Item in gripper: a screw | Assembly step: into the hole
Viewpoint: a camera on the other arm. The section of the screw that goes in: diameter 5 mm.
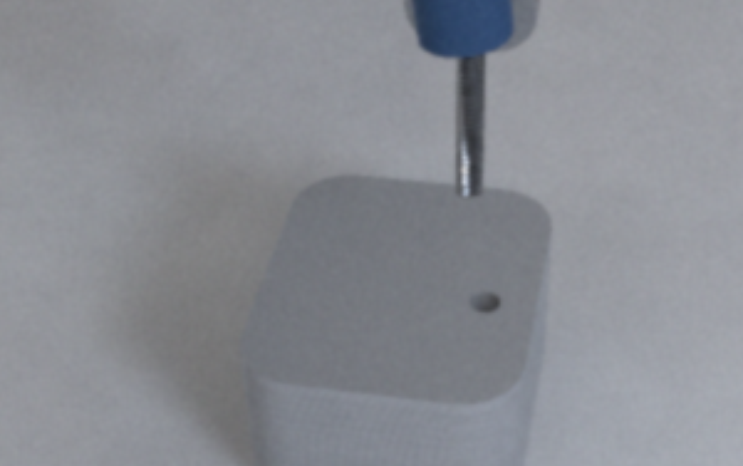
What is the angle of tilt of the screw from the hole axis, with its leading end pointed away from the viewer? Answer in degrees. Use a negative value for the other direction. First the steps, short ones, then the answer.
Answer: If it were straight, the screw would be seen about 53° from end-on
It's seen about 53° from end-on
Its upper end leans 53 - 53 = 0°
So: 0
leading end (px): [469, 191]
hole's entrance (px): [484, 301]
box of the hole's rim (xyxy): [469, 291, 500, 312]
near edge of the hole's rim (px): [484, 312]
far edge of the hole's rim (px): [485, 291]
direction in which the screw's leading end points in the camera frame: [0.04, 0.72, 0.70]
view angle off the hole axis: 49 degrees
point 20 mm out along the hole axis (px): [486, 219]
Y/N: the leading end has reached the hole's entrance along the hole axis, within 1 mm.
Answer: no
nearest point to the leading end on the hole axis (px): [487, 190]
